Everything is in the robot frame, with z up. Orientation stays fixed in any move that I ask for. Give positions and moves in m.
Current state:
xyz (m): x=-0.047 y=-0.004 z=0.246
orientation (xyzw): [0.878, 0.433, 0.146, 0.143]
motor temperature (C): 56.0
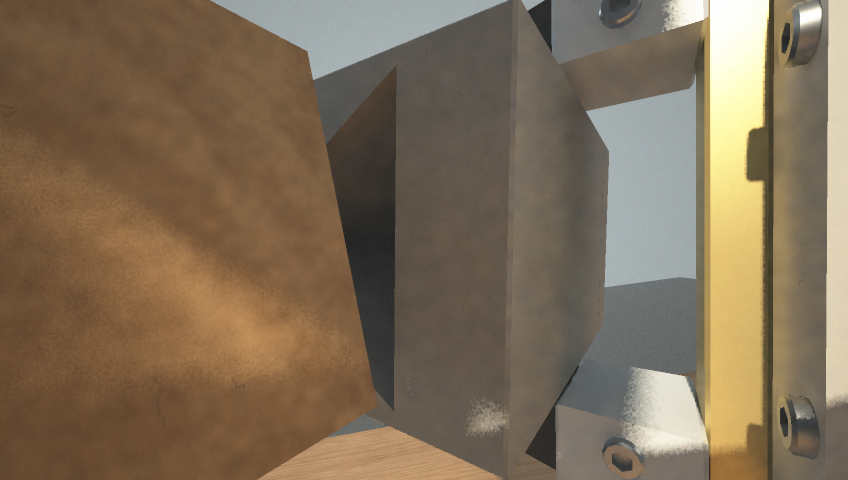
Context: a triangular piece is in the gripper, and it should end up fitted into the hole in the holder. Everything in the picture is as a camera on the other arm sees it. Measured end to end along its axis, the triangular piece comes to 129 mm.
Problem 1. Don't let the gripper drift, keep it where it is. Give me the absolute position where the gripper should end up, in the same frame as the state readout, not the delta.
x=-0.047 y=-0.004 z=0.246
